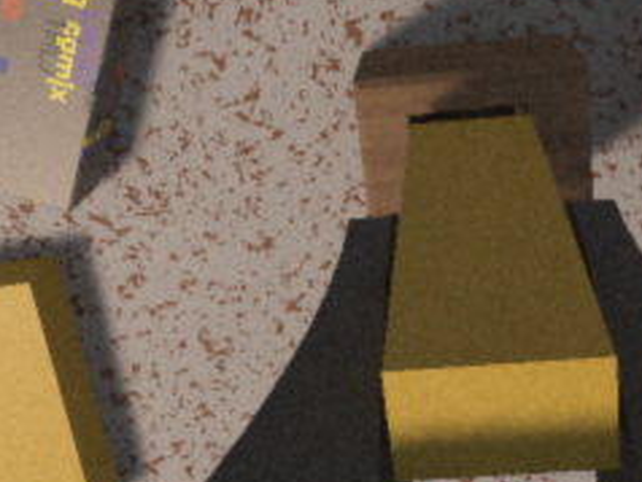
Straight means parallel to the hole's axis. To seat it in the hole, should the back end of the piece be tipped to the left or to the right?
right
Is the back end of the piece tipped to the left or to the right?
left
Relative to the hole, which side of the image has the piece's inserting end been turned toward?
Right
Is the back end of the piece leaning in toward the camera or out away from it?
away
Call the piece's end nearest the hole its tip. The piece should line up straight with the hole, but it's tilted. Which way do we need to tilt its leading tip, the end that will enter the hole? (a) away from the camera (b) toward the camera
a
